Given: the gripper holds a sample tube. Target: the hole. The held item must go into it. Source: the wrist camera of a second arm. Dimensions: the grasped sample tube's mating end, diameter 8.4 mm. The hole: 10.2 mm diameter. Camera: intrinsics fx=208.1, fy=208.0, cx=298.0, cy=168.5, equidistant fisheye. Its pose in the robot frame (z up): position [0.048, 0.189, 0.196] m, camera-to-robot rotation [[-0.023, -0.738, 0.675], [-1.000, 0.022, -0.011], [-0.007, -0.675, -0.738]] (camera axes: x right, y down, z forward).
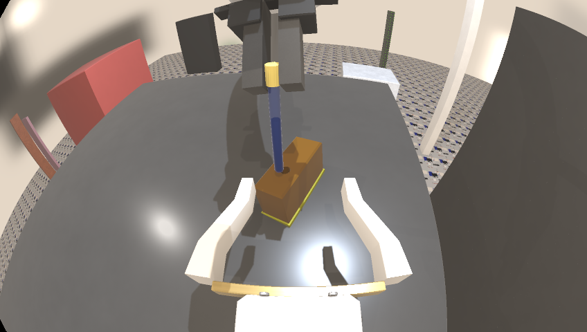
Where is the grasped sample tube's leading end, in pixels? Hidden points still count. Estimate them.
[279, 169]

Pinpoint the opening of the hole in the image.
[285, 169]

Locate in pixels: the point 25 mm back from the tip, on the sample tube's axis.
[277, 148]

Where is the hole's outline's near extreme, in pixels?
[285, 173]

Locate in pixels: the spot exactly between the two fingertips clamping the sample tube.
[274, 89]

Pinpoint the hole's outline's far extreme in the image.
[284, 166]

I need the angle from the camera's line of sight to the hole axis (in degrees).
46

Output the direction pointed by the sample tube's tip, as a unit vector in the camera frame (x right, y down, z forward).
[-0.01, 0.71, 0.70]

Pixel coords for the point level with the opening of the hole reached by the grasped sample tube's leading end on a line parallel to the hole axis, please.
[281, 177]

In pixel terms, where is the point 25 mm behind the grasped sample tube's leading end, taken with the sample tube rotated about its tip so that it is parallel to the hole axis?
[274, 148]

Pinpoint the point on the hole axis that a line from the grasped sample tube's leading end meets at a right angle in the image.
[283, 161]

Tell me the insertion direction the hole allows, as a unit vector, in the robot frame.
[-0.05, -0.09, -0.99]

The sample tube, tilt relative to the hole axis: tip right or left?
left

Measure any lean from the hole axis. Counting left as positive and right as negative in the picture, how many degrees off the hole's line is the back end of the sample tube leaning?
-6°

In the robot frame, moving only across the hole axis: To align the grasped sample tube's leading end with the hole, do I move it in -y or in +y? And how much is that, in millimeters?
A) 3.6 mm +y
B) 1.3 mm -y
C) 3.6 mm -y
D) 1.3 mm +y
C

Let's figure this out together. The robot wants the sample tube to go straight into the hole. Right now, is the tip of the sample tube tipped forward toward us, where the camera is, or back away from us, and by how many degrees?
Back away from us, 2 degrees.

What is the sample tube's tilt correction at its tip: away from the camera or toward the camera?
The tip needs 2° toward the camera.

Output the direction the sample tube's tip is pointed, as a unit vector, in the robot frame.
[-0.05, 0.02, -1.00]

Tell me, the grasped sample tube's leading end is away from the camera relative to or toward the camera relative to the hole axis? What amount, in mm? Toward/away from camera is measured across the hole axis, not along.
9.3 mm toward

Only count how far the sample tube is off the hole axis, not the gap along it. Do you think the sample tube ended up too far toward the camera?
Yes

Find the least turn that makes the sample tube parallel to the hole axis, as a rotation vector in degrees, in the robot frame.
[-6, 0, 0]

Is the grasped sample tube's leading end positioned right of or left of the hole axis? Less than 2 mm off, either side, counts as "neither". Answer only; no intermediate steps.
left

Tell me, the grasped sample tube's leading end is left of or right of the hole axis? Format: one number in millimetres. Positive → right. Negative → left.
-5.5
